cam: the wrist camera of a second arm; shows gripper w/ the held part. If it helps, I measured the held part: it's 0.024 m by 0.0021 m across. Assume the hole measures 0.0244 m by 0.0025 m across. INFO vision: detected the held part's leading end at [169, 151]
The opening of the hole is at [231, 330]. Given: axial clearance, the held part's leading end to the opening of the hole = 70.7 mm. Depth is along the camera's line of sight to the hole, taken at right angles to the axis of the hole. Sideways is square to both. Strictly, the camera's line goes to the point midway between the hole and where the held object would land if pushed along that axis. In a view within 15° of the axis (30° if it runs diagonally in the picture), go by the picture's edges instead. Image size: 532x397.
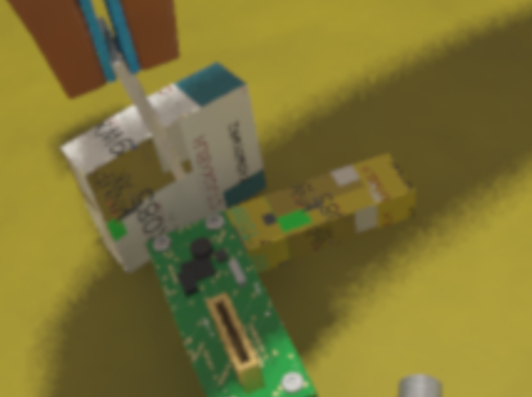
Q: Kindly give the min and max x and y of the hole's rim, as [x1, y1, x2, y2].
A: [214, 299, 249, 363]
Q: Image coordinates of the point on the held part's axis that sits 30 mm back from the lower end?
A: [111, 46]
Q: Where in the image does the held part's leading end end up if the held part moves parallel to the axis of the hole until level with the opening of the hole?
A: [226, 328]
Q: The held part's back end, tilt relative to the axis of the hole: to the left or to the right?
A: left
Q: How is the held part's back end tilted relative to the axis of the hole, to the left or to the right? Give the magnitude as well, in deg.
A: left, 9°
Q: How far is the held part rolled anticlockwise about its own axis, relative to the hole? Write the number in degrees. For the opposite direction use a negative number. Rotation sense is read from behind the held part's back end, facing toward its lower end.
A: 0
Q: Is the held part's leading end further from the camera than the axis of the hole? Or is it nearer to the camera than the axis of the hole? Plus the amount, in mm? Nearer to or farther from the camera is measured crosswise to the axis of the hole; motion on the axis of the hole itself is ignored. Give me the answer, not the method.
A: further, 0.9 mm
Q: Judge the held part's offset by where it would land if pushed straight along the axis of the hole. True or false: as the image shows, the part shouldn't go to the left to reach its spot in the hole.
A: True
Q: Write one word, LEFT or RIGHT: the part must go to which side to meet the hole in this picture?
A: RIGHT
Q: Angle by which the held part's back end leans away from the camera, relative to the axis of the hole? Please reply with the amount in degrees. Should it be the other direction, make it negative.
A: 4
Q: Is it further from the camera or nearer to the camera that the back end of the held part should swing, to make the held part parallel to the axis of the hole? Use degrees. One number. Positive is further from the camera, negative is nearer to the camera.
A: -4
